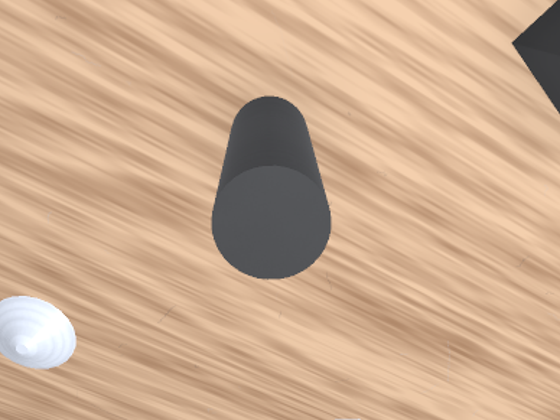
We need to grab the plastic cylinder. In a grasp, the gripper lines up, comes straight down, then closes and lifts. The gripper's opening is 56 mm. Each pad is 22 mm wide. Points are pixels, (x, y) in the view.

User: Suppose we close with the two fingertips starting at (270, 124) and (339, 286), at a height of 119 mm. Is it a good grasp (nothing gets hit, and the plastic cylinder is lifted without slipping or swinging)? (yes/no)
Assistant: no
